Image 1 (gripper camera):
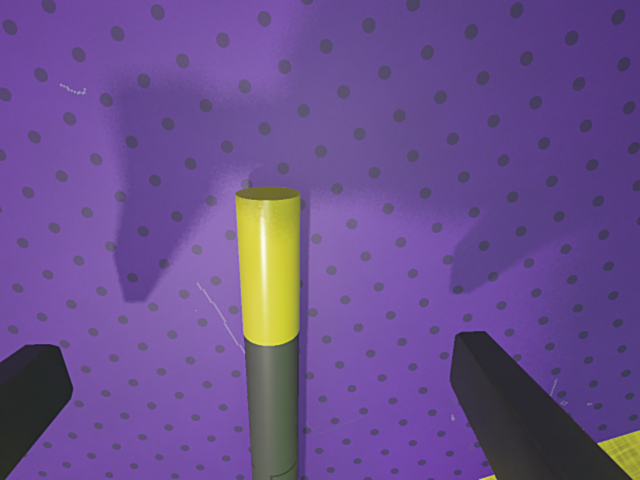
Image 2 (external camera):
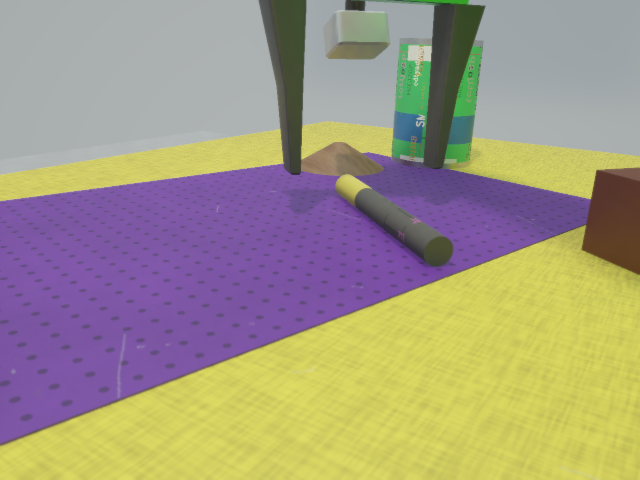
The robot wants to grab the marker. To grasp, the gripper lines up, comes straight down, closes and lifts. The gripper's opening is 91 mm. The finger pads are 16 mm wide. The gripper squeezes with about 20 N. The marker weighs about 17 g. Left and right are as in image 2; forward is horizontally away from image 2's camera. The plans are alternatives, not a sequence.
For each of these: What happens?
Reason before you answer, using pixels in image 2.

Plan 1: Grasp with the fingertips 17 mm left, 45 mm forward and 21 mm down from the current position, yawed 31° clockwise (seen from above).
Open fingertips: [275, 179] and [399, 189]
Their height above the table: 6 mm
Way in: clear.
The fingers overlap it by 10 mm from their tips.
They only catch its edge, so the first finger pushes it aside.
Answer: A finger catches its edge, and pushes it aside.

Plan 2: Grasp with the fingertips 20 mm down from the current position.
Open fingertips: [296, 203] and [425, 196]
Their height above the table: 7 mm
Way in: clear.
The fingers overlap it by 9 mm from their tips.
Width at the pads: 16 mm
Once gripped, the pads press on it head-on.
Weight: about 17 g
Center of mass: [383, 212], 32 mm horizontally from the middle of where it's gripped
The pads can hold that.
Answer: It's held firmly, and lifts cleanly.

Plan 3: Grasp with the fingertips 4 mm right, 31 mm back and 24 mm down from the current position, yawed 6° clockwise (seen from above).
Open fingertips: [299, 223] and [443, 217]
Their height above the table: 3 mm
Way in: clear.
The fingers overlap it by 13 mm from their tips.
Width at the pads: 15 mm
Once gripped, the pads press on it head-on.
Weight: about 17 g
Center of mass: [383, 212], 2 mm horizontally from the middle of where it's gripped
The pads can hold that.
Answer: It's held firmly, and lifts cleanly.

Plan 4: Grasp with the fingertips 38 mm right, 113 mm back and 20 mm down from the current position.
Open fingertips: [373, 273] and [542, 255]
Their height above the table: 7 mm
Way in: clear.
Between the pads: nothing. They close 7 mm to the side of it.
Answer: The fingers miss it, and close on air.

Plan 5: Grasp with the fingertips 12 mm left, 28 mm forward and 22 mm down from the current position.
Open fingertips: [281, 195] and [402, 188]
Their height above the table: 5 mm
Way in: clear.
The fingers overlap it by 11 mm from their tips.
Width at the pads: 15 mm
Once gripped, the pads press on it head-on.
Weight: about 17 g
Center of mass: [383, 212], 64 mm horizontally from the middle of where it's gripped
The pads can hold that.
Answer: It's held firmly, and lifts cleanly.

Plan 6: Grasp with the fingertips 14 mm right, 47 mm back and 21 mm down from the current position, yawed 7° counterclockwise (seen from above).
Open fingertips: [322, 231] and [457, 215]
Their height above the table: 6 mm
Way in: clear.
The fingers overlap it by 10 mm from their tips.
Width at the pads: 17 mm
Once gripped, the pads press on it head-on.
Weight: about 17 g
Center of mass: [383, 212], 16 mm horizontally from the middle of where it's gripped
The pads can hold that.
Answer: It's held firmly, and lifts cleanly.

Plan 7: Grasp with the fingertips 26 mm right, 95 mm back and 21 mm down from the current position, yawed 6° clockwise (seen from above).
Open fingertips: [342, 257] and [513, 248]
Their height above the table: 6 mm
Way in: clear.
The fingers overlap it by 10 mm from their tips.
Width at the pads: 15 mm
Once gripped, the pads press on it head-on.
Weight: about 17 g
Center of mass: [383, 212], 66 mm horizontally from the middle of where it's gripped
The pads can hold that.
Answer: It's held firmly, and lifts cleanly.

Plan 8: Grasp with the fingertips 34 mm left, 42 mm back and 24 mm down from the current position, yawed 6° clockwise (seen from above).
Open fingertips: [232, 227] and [384, 221]
Their height above the table: 3 mm
Way in: a finger hits the marker at [389, 203].
Answer: A finger hits the marker on the way in.
